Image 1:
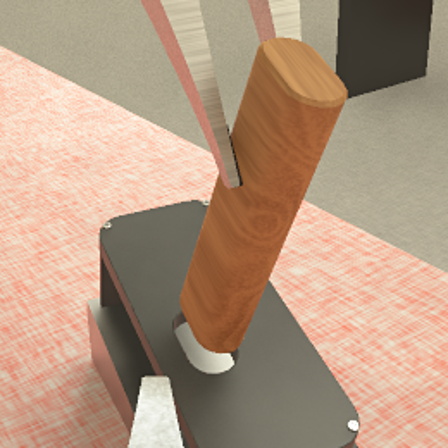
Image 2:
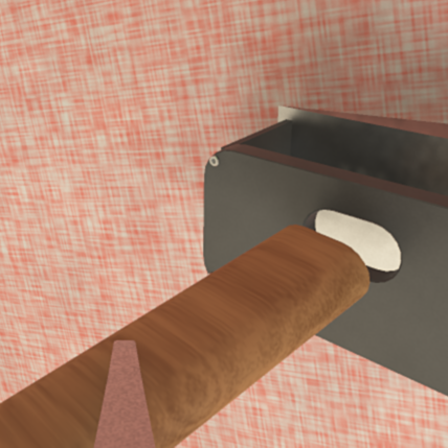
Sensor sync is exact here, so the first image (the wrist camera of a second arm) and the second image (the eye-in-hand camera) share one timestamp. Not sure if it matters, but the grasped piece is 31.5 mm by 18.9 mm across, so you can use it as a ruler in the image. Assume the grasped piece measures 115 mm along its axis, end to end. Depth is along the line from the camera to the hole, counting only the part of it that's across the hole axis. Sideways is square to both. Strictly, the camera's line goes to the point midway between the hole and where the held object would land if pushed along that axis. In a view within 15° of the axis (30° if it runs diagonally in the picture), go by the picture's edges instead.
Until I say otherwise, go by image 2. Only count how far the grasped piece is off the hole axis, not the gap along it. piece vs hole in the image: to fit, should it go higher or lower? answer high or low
low

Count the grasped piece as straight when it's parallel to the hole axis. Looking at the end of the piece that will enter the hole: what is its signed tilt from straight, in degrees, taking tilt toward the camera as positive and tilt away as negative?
8°

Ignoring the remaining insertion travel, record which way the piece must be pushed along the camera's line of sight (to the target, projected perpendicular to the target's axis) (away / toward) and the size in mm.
Toward, 1.1 mm
